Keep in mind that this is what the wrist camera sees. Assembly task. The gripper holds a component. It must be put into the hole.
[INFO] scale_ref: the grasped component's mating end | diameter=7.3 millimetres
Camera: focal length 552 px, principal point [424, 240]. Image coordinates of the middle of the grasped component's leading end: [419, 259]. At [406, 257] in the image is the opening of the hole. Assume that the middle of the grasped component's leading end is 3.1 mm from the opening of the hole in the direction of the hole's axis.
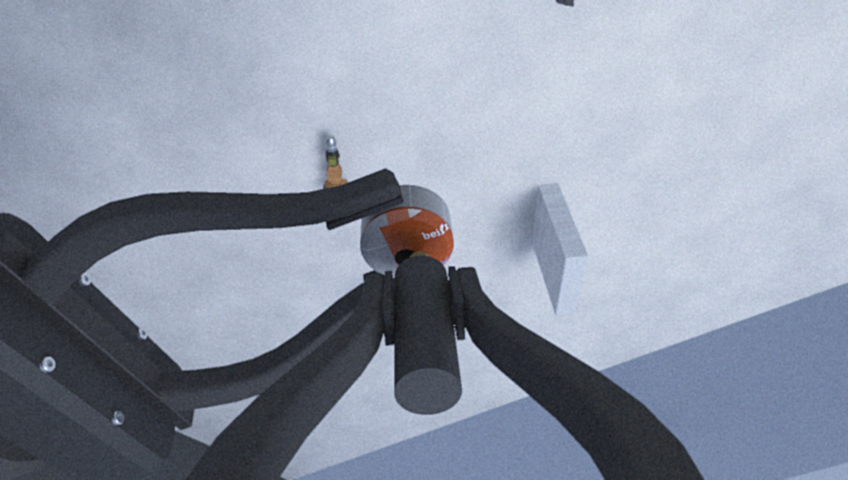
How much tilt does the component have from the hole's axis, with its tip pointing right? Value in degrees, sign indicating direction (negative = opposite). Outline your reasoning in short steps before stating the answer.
Tip at [419, 259]
50 mm back along its center line: [426, 371]
If it were straight, that would be at [428, 387]
The difference has a component of 1.2 px left
At about 3.78 px/mm, that's 1.2 / 3.78 = 0.3 mm
Its back end leans asin(0.3 / 50) = 0° that way
Answer: 0
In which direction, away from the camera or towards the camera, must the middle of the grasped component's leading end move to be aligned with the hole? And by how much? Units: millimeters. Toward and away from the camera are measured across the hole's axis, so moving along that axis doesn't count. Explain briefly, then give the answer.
Tip at [419, 259], hole at [406, 257]
Gap along the axis ≈ 3.1 mm
Pushed straight in, it lands at [419, 253]
Its miss has a component of 3.5 px towards the camera
Scale that way ≈ 2.15 px/mm
Offset = 3.5 / 2.15 = 1.6 mm
Answer: 1.6 mm away
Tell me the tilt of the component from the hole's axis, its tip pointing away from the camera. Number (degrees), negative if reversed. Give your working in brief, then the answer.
If it were straight, the component would be seen about 43° from end-on
It's seen about 36° from end-on
Its back end leans 43 - 36 = 7° towards the camera, so its tip points away from the camera
Answer: 7
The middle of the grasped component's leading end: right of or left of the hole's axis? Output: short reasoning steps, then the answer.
Tip at [419, 259], hole at [406, 257]
Gap along the axis ≈ 3.1 mm
Pushed straight in, it lands at [419, 253]
Its miss has a component of 13.5 px right
Scale that way ≈ 2.93 px/mm
Offset = 13.5 / 2.93 = 4.6 mm
Answer: right
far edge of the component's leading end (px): [420, 268]
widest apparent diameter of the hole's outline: 24 px
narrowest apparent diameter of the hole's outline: 17 px
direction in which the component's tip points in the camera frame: [-0.04, -0.55, 0.83]
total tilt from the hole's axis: 8 deg
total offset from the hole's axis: 4.9 mm
